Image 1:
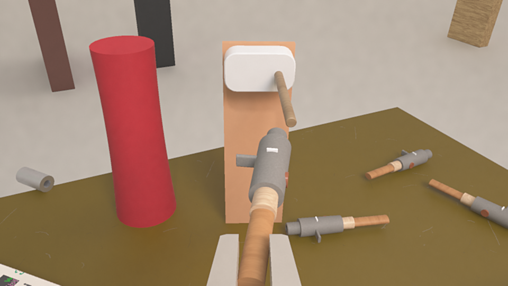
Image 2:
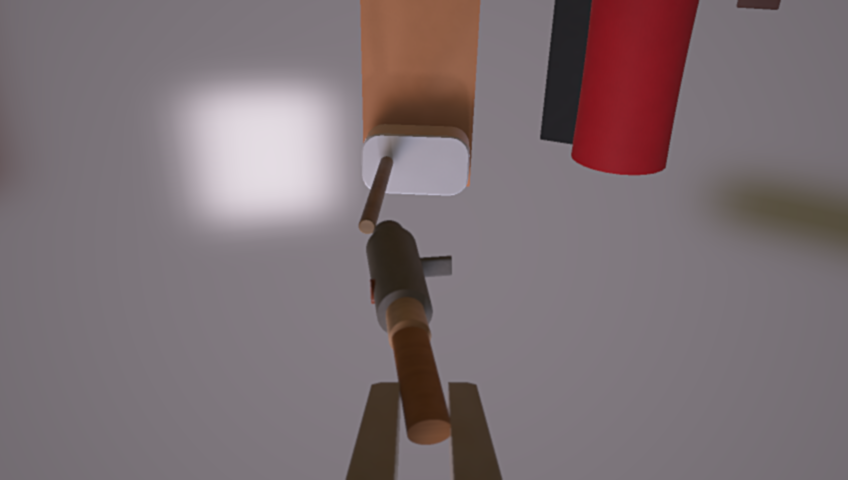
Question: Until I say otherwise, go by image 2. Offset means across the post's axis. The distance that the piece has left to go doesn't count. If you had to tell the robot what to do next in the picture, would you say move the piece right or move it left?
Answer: I'd say move it left.
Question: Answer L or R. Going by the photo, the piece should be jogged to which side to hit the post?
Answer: L
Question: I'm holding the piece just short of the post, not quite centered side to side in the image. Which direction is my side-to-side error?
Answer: Rightward.
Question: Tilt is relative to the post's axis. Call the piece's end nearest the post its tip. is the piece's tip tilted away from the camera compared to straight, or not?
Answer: yes
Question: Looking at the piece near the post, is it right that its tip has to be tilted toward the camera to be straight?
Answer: Yes
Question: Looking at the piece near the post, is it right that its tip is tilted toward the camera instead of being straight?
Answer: No
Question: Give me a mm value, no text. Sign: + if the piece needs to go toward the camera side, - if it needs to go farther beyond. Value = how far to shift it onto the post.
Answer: -3.9
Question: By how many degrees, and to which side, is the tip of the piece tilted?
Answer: 10° to the left
